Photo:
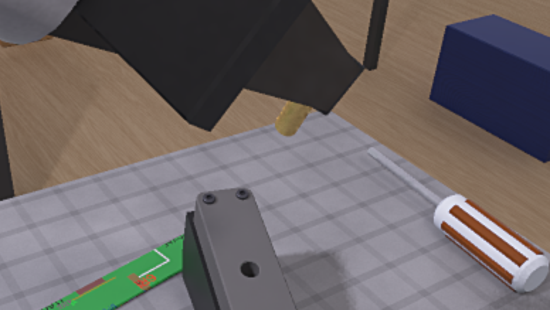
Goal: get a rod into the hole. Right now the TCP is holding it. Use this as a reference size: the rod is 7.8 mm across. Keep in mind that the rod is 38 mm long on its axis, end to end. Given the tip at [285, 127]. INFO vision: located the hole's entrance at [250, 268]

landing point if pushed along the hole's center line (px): [250, 268]
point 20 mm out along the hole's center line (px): [257, 240]

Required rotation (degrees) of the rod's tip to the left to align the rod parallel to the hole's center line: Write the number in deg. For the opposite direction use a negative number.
-12

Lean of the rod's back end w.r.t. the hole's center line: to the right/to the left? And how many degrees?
right, 12 degrees

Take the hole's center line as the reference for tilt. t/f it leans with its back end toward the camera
true
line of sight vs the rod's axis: 40 degrees
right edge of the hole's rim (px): [259, 271]
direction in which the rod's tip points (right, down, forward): [-0.28, 0.44, 0.85]
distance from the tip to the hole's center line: 0.1 mm
